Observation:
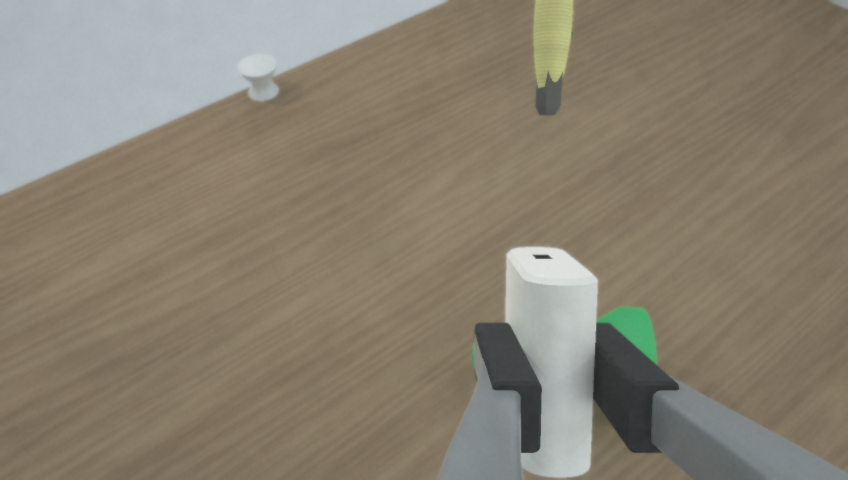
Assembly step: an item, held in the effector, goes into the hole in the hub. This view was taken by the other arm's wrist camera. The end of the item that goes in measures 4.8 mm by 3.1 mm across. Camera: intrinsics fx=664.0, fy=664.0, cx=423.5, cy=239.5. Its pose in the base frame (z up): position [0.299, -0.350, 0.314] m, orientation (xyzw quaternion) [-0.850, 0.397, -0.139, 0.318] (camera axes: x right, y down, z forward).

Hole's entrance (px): [542, 256]
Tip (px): [547, 115]
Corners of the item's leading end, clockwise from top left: [539, 115], [546, 114], [555, 115], [548, 115]
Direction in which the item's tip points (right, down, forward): [-0.04, 0.99, 0.12]
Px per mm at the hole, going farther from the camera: 0.9
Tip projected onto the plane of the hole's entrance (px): [543, 257]
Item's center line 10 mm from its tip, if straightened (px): [548, 62]
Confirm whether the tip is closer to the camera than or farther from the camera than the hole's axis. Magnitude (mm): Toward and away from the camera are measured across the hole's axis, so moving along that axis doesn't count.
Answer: 1.1 mm closer
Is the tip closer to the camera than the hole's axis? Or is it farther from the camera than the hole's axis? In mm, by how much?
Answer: 1.1 mm closer
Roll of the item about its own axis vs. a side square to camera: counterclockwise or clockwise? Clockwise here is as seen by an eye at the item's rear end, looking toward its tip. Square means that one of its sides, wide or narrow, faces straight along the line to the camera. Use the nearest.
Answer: Counterclockwise
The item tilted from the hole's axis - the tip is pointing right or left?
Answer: Left
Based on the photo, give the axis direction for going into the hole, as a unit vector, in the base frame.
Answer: [-0.50, -0.41, -0.76]
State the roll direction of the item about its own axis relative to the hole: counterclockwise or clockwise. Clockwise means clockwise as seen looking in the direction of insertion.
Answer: Counterclockwise
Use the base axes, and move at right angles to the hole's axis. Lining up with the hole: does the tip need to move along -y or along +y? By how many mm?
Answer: 0.6 mm +y
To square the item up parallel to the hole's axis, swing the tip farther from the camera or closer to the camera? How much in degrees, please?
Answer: 2.5° farther
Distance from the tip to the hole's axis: 1.1 mm
